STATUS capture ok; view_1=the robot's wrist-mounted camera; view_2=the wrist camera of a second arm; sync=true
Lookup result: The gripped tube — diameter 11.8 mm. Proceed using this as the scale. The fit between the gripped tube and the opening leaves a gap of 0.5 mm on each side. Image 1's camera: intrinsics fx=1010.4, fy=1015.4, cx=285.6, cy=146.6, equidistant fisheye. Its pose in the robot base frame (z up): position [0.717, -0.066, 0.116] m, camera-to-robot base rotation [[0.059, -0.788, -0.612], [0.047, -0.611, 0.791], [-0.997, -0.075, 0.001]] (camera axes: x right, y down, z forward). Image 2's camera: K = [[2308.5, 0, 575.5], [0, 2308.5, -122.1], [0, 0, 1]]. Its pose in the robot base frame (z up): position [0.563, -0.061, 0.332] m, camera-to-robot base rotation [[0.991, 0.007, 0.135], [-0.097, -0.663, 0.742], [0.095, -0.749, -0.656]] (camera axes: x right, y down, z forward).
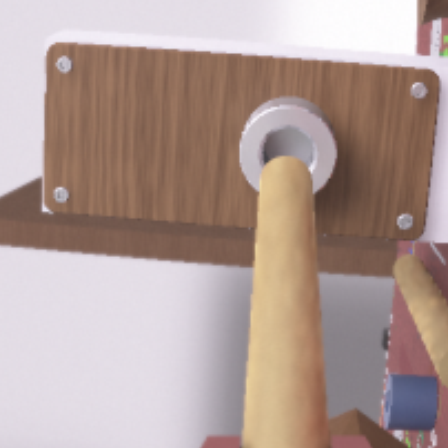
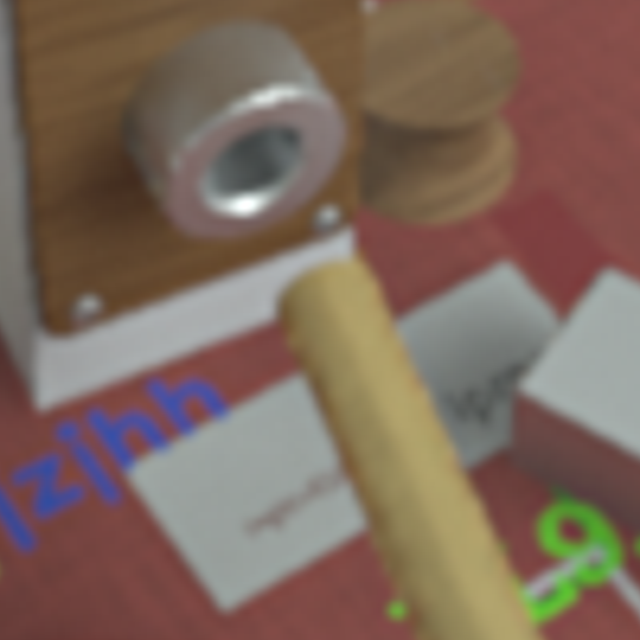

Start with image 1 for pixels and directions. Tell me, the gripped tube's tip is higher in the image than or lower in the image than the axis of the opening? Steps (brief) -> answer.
Leading end at (286, 180), opening at (288, 154)
Gap along the axis ≈ 20.9 mm
Pushed straight in, it lands at (287, 159)
Its miss has a component of 4.8 px down in the image
Scale that way ≈ 3.97 px/mm
Offset = 4.8 / 3.97 = 1.2 mm
Final answer: Lower

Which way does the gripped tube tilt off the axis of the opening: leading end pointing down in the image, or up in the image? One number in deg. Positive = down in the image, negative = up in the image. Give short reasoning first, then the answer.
Leading end at (286, 180)
50 mm back along its center line: (286, 278)
If it were straight, that would be at (281, 251)
The difference has a component of 27.8 px down in the image
At about 5.27 px/mm, that's 27.8 / 5.27 = 5.3 mm
Its back end leans asin(5.3 / 50) = 6° that way, so its leading end points up in the image
Final answer: -6
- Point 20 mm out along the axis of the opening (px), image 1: (286, 174)
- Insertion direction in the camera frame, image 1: [0.02, -0.22, 0.98]
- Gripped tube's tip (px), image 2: (323, 293)
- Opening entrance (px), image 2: (257, 167)
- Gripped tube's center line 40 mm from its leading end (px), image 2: (452, 582)
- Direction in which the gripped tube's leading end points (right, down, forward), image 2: [-0.41, -0.65, 0.64]
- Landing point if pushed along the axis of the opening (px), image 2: (247, 171)
